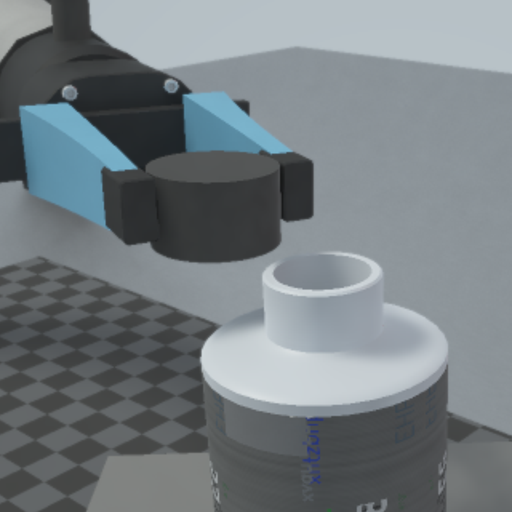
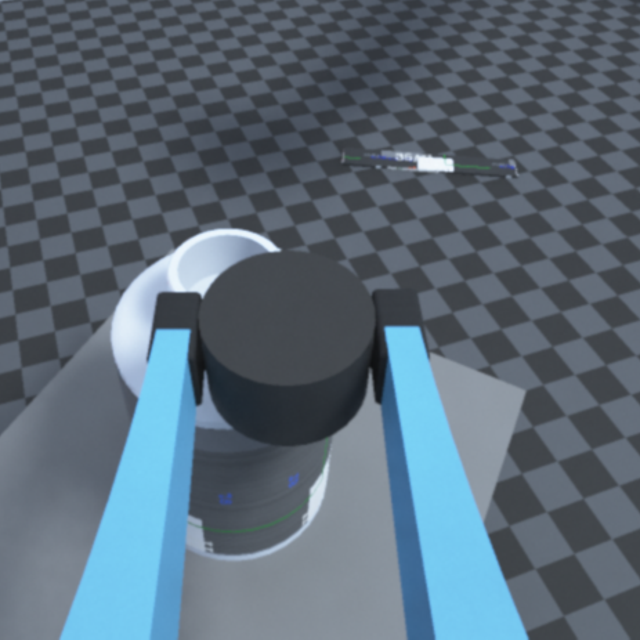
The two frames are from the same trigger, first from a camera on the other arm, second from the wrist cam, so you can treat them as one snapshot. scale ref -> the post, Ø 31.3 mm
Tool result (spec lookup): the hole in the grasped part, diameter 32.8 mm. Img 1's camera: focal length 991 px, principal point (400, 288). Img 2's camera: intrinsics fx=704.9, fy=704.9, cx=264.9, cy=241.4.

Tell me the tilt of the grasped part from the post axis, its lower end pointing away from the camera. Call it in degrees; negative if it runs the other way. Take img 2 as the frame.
0

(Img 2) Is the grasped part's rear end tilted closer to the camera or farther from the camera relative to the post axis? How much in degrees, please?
0 degrees

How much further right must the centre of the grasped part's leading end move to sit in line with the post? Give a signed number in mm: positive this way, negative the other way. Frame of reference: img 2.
-14.6

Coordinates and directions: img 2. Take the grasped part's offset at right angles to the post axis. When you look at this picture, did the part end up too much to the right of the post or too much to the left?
right

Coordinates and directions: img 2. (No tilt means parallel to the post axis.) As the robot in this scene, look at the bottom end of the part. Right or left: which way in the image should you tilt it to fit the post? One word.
left

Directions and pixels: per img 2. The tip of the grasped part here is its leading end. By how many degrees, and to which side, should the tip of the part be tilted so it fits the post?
2° to the left

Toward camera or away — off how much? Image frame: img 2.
34.8 mm toward the camera.

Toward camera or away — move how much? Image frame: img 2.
34.8 mm away from the camera.
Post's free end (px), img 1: (322, 271)
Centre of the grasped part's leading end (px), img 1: (216, 242)
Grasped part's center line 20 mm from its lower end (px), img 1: (213, 172)
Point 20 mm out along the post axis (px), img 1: (319, 197)
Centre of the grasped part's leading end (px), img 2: (287, 375)
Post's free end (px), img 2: (226, 267)
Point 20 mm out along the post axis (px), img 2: (223, 210)
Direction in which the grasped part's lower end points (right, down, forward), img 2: [0.03, 0.72, 0.69]
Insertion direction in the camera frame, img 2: [0.00, 0.73, 0.69]
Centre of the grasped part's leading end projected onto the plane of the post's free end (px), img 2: (287, 377)
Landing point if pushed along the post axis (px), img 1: (216, 244)
